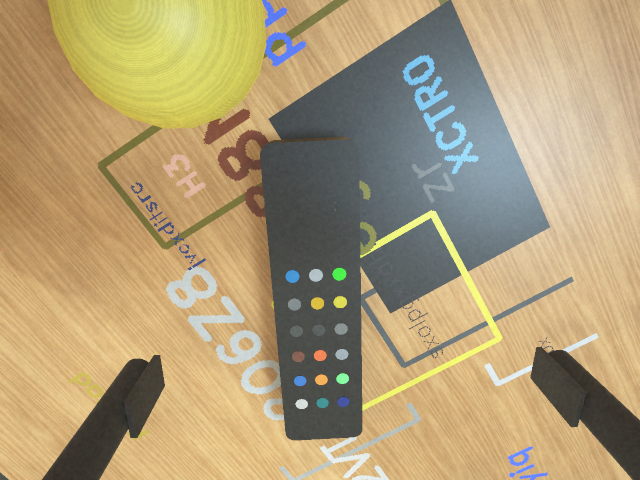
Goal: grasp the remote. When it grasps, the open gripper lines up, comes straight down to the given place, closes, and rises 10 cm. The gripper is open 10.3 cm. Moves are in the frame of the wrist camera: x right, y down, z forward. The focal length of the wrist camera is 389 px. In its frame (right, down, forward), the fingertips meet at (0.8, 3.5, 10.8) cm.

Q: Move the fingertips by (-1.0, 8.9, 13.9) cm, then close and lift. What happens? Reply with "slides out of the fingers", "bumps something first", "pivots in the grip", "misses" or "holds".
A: misses

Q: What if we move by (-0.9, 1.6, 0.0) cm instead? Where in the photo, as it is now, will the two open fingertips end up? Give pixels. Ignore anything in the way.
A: (132, 429) and (501, 420)

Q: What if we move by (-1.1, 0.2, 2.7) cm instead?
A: (161, 348) and (457, 342)

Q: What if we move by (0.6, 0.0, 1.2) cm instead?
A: (198, 356) and (529, 349)

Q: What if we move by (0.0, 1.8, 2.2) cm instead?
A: (189, 402) and (497, 395)

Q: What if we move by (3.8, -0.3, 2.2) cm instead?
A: (302, 339) and (608, 333)

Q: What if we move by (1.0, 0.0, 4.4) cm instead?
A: (234, 331) and (496, 326)

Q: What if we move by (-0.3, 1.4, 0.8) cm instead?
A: (163, 409) and (507, 401)
